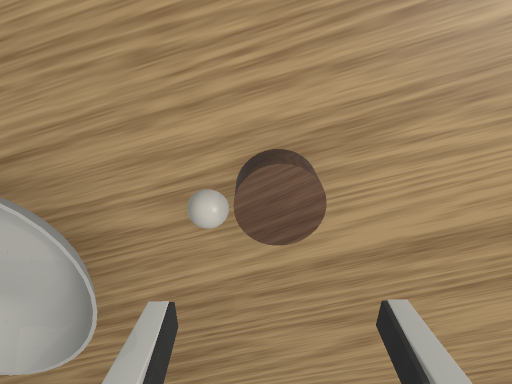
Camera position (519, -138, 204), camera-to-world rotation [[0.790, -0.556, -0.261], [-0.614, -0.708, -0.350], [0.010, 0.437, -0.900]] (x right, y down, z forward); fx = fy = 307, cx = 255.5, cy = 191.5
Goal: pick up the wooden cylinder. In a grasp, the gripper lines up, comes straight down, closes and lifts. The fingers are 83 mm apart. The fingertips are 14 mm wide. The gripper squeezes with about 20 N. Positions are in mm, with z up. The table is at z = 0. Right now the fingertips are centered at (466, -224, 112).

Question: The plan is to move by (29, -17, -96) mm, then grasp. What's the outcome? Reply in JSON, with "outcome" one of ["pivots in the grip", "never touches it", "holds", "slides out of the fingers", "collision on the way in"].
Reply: {"outcome": "collision on the way in"}
